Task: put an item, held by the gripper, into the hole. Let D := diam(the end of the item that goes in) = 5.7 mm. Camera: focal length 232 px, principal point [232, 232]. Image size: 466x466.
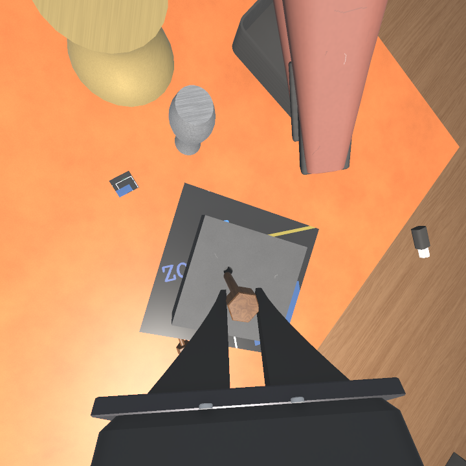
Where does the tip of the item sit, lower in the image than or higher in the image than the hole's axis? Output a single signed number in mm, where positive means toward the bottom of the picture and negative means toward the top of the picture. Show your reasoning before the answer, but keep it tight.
Tip at [227, 275], hole at [228, 271]
Gap along the axis ≈ 1.7 mm
Pushed straight in, it lands at [226, 275]
Its miss has a component of 4.0 px toward the bottom of the picture
Scale that way ≈ 1.37 px/mm
Offset = 4.0 / 1.37 = 2.9 mm
=> 2.9
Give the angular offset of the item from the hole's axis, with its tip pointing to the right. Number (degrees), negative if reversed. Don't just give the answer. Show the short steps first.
Tip at [227, 275]
50 mm back along its center line: [243, 306]
If it were straight, that would be at [249, 301]
The difference has a component of 5.7 px to the left
At about 1.91 px/mm, that's 5.7 / 1.91 = 3.0 mm
Its back end leans asin(3.0 / 50) = 3° that way, so its tip points to the right
=> 3
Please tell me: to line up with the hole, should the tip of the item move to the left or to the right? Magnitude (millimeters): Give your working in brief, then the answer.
Tip at [227, 275], hole at [228, 271]
Gap along the axis ≈ 1.7 mm
Pushed straight in, it lands at [226, 275]
Its miss has a component of 1.3 px to the left
Scale that way ≈ 1.36 px/mm
Offset = 1.3 / 1.36 = 1.0 mm
=> 1.0 mm right
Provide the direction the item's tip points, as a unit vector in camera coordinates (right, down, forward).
[-0.18, -0.12, 0.98]
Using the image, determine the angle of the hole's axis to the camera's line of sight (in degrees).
19
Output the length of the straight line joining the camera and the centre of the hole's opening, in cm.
16.9 cm
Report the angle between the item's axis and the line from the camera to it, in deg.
20
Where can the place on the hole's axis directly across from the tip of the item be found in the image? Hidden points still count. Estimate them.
[228, 271]
